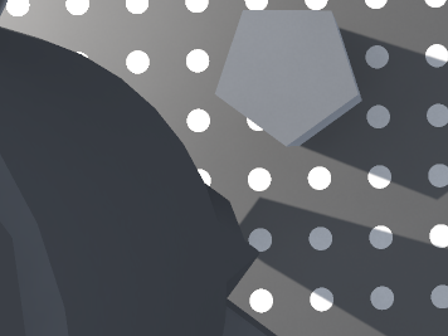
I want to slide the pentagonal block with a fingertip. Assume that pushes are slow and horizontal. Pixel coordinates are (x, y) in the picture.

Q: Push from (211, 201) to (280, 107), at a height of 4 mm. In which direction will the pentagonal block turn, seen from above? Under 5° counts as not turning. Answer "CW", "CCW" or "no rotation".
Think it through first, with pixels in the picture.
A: In the picture, it goes mostly up.
The center of mass is at (293, 75). Projected to the push's height, it's at (298, 79).
The push's line passes through the center of mass.
Pushing up, through the center of mass, slides it with almost no turn.
Answer: no rotation
